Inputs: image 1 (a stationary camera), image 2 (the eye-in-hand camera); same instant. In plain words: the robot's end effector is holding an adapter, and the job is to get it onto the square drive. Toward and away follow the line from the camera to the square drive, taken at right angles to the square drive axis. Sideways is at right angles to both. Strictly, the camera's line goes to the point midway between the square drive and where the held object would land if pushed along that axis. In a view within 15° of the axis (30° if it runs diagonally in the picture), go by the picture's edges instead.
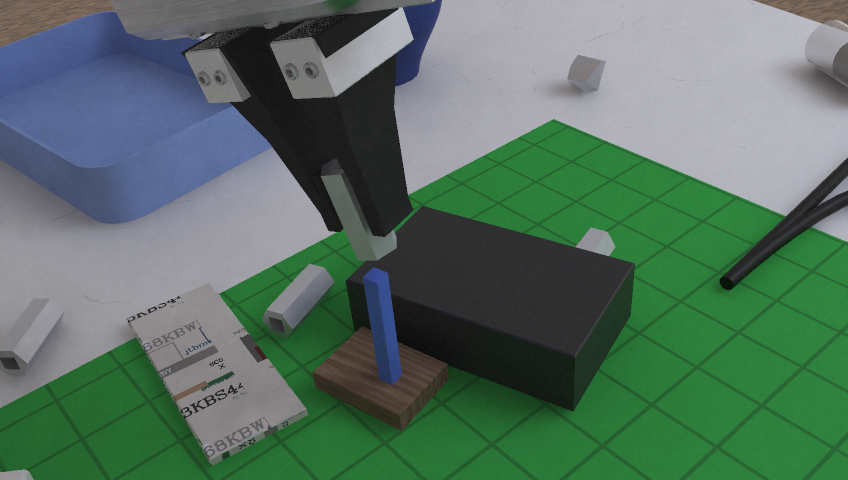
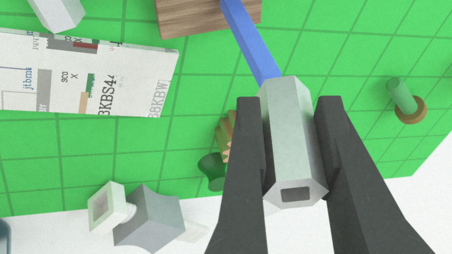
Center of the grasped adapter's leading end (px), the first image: x=377, y=249
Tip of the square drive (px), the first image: x=375, y=275
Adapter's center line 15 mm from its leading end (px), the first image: x=361, y=211
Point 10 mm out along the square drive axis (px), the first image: x=371, y=251
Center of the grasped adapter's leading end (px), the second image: x=281, y=93
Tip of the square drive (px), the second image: x=270, y=81
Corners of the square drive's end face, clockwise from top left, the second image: x=261, y=75, x=281, y=71, x=279, y=87, x=260, y=91
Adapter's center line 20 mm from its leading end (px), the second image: x=289, y=150
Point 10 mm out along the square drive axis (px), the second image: x=282, y=103
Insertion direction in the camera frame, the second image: [-0.27, -0.72, 0.64]
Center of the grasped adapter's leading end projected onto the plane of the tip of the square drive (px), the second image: x=270, y=73
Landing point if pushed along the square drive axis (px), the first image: x=380, y=269
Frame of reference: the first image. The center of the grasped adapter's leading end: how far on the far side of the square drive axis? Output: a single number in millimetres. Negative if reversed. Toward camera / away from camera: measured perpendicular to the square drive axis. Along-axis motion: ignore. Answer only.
2.4
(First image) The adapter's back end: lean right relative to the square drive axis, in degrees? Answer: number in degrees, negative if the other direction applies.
-13
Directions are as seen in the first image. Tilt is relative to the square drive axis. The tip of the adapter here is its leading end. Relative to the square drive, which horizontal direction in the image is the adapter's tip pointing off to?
Right
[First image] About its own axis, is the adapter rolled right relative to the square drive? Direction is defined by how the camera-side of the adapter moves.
Yes
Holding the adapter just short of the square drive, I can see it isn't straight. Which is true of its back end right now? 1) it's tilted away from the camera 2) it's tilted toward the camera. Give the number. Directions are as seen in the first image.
1
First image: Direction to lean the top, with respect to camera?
Toward the camera.
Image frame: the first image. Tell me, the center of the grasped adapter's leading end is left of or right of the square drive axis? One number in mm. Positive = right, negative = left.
2.0
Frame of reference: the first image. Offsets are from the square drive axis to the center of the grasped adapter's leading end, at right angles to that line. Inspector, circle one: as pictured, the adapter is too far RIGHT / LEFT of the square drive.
Right
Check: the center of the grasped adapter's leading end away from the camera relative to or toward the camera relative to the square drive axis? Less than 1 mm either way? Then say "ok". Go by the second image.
Toward
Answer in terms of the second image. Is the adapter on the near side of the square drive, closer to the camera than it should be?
Yes
